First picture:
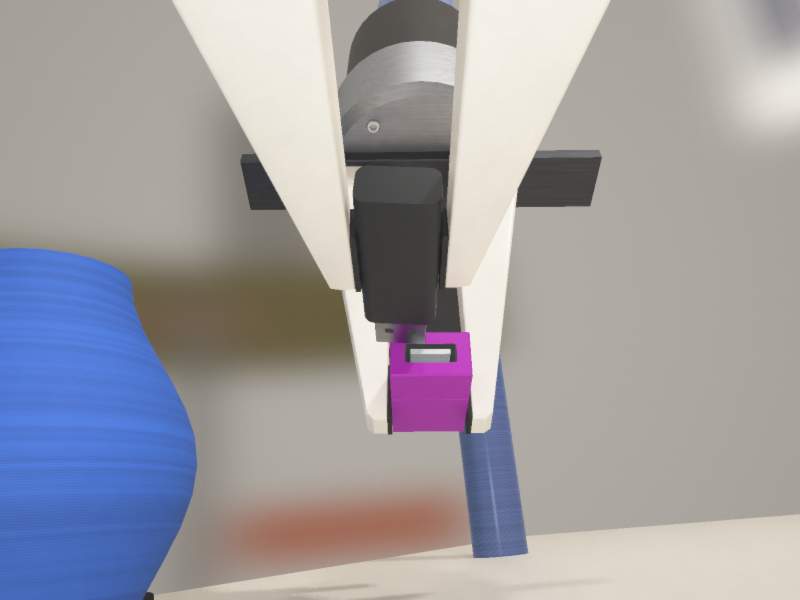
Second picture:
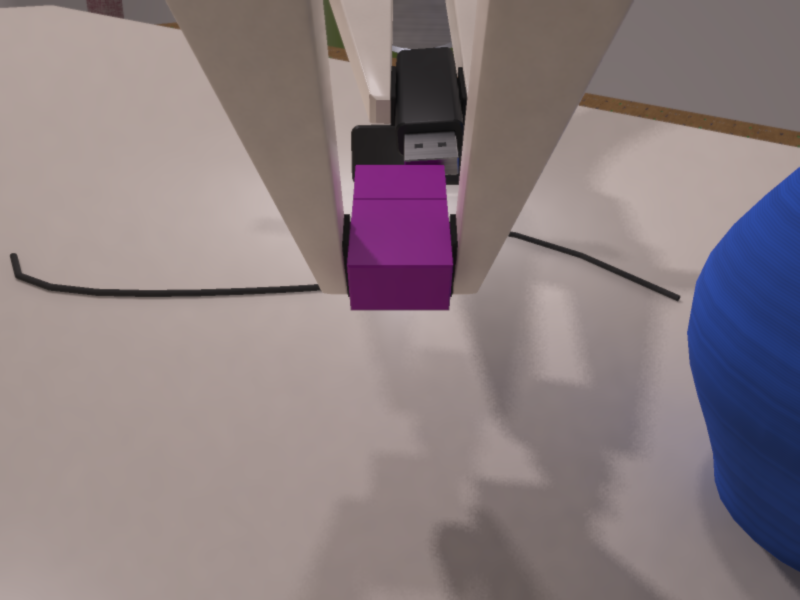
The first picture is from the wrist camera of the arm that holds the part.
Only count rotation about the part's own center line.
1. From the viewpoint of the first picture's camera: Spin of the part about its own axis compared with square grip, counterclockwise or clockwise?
Clockwise
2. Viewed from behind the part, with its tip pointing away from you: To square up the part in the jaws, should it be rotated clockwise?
No
